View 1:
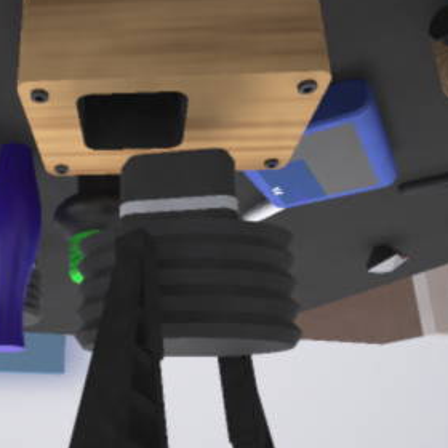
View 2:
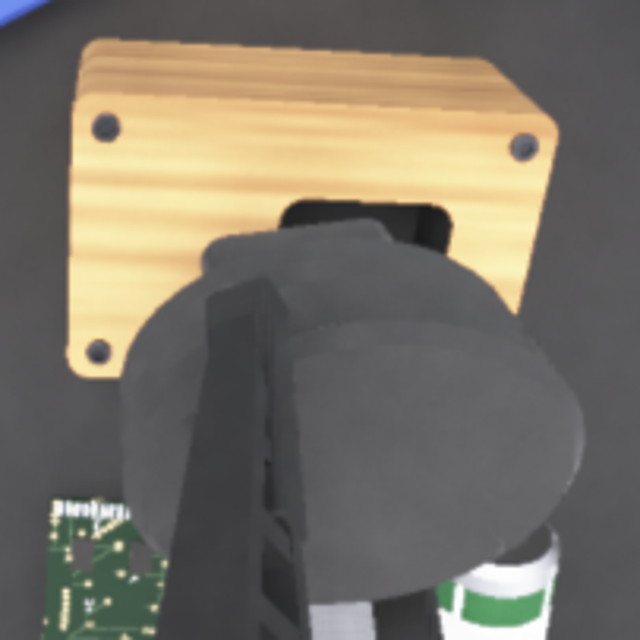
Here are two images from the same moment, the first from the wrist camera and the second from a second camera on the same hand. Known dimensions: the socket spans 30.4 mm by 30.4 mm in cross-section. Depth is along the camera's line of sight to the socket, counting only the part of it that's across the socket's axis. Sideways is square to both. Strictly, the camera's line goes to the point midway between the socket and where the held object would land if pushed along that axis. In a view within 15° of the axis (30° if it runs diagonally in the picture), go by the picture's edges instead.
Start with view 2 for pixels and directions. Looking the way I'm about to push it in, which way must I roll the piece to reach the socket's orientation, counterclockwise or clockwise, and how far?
Clockwise, 9°.
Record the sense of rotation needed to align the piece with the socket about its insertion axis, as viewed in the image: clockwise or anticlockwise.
clockwise
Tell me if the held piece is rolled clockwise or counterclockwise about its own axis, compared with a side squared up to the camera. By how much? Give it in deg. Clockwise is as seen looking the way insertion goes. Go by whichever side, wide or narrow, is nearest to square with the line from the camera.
clockwise, 14°
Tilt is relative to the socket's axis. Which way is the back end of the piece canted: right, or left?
It's canted right.
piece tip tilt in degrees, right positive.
-2
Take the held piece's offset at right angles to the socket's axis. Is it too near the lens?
Yes
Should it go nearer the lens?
No
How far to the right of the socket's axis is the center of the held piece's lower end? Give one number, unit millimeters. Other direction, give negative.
-11.1
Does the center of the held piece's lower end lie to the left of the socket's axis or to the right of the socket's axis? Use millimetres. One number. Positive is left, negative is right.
11.1
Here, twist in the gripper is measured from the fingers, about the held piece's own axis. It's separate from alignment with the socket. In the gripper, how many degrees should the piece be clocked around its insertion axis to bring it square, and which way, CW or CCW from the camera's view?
24° CCW
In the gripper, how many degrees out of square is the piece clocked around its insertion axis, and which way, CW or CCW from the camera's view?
24° CW
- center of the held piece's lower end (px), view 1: (180, 172)
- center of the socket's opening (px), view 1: (132, 123)
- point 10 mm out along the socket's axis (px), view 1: (133, 154)
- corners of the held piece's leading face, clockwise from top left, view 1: (124, 155), (228, 146), (230, 188), (141, 194)
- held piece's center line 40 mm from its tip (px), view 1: (184, 313)
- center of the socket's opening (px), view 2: (357, 281)
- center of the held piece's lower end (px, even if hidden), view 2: (296, 305)
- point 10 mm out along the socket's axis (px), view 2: (368, 307)
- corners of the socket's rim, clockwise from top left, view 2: (281, 196), (457, 204), (427, 359), (263, 353)
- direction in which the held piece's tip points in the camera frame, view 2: [-0.06, -0.44, 0.89]
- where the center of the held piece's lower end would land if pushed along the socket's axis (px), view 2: (284, 265)
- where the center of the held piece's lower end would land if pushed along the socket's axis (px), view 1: (178, 126)
